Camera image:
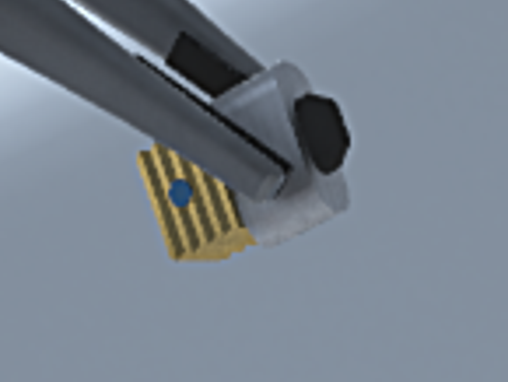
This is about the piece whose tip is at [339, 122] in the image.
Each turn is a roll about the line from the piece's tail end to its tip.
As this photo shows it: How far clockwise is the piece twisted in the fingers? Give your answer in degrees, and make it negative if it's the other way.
18.6
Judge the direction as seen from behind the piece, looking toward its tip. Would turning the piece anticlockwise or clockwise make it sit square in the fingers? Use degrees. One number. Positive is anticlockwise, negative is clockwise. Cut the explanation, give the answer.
-18.6
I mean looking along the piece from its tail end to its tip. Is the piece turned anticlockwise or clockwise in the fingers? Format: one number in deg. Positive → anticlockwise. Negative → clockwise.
18.6
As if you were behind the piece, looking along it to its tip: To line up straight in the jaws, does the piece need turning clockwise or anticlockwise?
Clockwise
